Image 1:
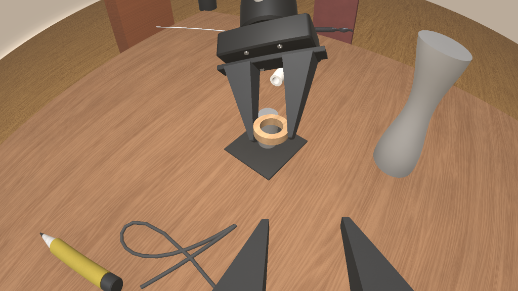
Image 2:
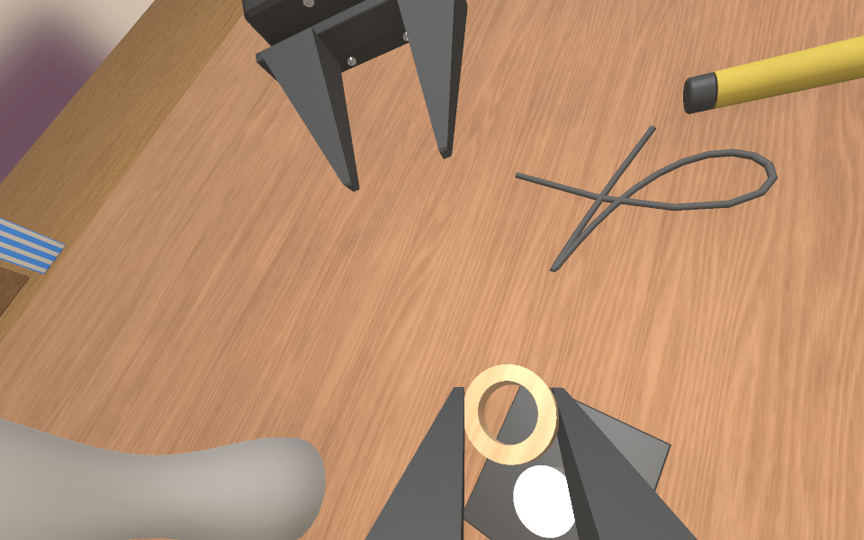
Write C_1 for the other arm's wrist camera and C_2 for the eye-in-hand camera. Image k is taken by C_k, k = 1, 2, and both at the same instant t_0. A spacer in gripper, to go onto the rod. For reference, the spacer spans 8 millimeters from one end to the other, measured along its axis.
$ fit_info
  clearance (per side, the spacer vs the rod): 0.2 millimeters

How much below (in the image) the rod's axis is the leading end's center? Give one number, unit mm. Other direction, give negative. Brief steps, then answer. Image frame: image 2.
Leading end at [512, 414], rod at [544, 500]
Gap along the axis ≈ 2.4 mm
Pushed straight on, it lands at [514, 415]
Its miss has a component of 85.7 px toward the top of the picture
Scale that way ≈ 3.1 px/mm
Offset = 85.7 / 3.1 = 27.6 mm
Final answer: -27.6

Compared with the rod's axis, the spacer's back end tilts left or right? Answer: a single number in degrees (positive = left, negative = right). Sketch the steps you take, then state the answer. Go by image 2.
Leading end at [512, 414]
10 mm back along its center line: [506, 411]
If it were straight, that would be at [506, 410]
The difference has a component of 0.2 px left
At about 2.81 px/mm, that's 0.2 / 2.81 = 0.1 mm
Its back end leans asin(0.1 / 10) = 1° that way, so its leading end points right
Final answer: 1

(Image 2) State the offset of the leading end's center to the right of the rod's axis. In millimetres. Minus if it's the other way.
-7.7

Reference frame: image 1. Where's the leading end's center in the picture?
[271, 132]

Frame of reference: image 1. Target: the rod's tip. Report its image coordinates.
[267, 114]

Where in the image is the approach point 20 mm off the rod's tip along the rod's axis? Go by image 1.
[267, 99]

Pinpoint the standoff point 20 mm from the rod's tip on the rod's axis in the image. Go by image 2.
[533, 504]

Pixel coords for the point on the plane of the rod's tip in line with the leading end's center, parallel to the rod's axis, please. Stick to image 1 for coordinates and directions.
[271, 134]
